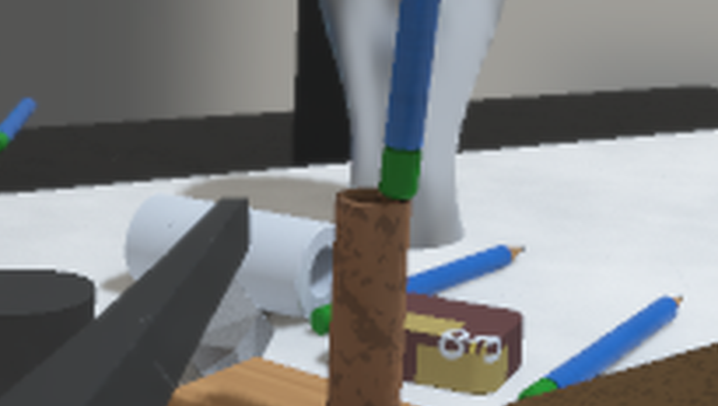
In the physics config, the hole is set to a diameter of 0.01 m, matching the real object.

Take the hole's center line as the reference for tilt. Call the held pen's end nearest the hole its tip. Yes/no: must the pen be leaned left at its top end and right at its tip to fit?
yes

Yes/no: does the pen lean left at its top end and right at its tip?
no

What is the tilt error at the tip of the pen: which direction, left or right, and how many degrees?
Left, 3.8°

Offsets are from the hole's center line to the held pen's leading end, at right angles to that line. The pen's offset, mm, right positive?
4.5 mm

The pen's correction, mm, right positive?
-4.5 mm
